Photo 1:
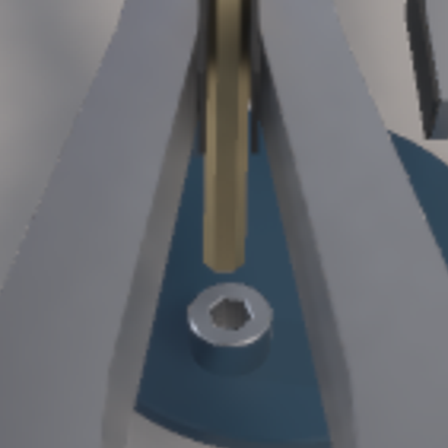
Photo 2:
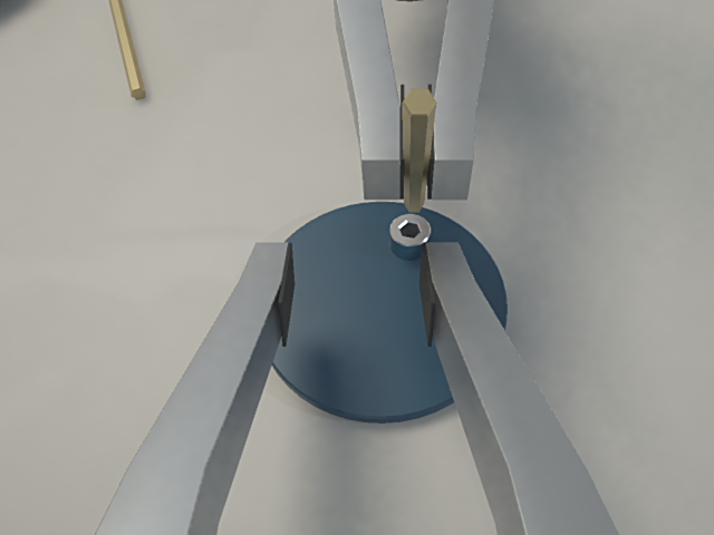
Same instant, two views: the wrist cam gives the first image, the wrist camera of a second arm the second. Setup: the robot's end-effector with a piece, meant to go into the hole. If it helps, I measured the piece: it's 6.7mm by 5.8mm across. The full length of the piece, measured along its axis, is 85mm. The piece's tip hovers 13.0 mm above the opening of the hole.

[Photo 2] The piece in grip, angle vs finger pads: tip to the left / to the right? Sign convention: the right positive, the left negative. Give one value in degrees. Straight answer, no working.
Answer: 1
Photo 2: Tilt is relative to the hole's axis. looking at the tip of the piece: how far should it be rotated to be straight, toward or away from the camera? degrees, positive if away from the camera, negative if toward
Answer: -26°
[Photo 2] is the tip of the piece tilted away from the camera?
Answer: yes
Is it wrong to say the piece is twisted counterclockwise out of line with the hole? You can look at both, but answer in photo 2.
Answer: No
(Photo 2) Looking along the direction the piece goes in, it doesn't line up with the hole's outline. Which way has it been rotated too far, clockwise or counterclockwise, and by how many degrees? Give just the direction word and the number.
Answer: counterclockwise 13
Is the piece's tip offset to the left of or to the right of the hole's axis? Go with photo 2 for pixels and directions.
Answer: right
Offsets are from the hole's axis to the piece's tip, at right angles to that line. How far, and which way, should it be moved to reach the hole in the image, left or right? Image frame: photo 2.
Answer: 1 mm left
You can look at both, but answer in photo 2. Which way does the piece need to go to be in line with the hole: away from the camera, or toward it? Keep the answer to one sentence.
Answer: It needs to go toward the camera.
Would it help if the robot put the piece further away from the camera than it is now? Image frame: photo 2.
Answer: No
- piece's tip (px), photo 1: [224, 265]
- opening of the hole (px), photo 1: [230, 312]
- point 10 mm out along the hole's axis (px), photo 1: [230, 274]
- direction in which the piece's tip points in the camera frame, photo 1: [-0.02, 0.99, 0.16]
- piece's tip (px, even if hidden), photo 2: [414, 203]
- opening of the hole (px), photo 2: [410, 229]
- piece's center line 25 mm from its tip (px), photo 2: [415, 183]
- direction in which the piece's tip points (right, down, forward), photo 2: [0.08, 0.13, 0.99]
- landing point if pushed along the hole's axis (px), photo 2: [413, 227]
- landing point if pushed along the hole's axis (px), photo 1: [224, 315]
